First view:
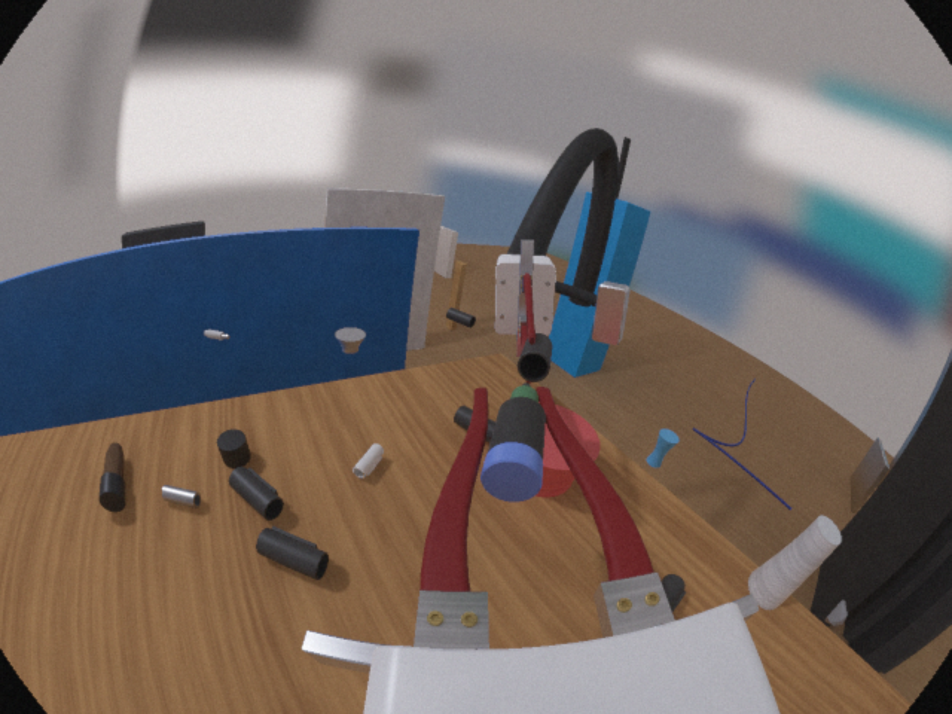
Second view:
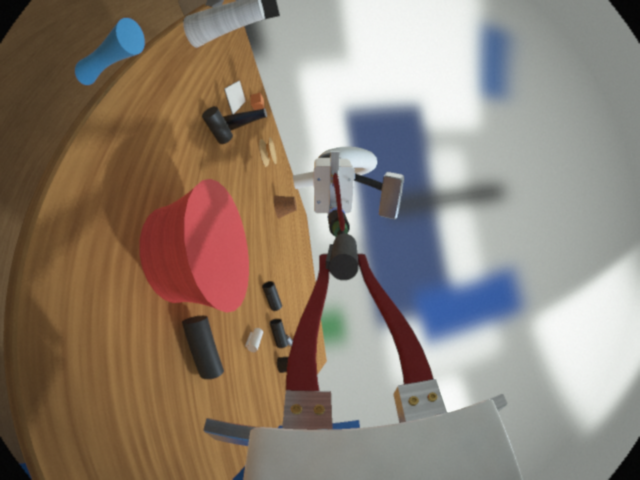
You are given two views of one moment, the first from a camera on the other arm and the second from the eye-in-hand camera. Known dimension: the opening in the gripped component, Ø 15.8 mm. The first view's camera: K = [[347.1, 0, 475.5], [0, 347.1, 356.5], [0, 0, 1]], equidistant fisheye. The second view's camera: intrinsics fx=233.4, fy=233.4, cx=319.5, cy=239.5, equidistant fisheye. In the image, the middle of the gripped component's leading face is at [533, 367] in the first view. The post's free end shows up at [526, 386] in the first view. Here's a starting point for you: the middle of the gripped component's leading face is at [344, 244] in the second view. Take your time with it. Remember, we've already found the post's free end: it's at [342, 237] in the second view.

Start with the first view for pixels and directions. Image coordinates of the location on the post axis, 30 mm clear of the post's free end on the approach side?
[530, 360]

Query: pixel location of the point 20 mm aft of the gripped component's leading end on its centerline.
[536, 356]

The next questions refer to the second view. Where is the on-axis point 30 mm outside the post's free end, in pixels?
[345, 251]

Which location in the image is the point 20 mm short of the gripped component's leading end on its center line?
[344, 254]

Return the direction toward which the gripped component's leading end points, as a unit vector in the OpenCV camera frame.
[0.12, -0.33, 0.94]

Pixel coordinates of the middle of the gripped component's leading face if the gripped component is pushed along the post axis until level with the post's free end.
[342, 234]

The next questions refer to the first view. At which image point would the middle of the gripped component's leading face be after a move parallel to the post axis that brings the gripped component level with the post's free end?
[531, 386]

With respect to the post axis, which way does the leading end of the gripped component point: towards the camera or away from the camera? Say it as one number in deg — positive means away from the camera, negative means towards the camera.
-7

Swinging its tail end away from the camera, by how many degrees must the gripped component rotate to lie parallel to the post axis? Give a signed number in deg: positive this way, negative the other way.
-7

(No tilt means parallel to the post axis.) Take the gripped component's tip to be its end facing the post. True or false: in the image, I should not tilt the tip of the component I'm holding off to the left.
True

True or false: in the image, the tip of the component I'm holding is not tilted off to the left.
False

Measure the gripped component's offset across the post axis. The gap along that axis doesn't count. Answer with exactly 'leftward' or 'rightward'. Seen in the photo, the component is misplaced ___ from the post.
rightward

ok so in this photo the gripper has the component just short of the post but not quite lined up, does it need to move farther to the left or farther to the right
farther to the left
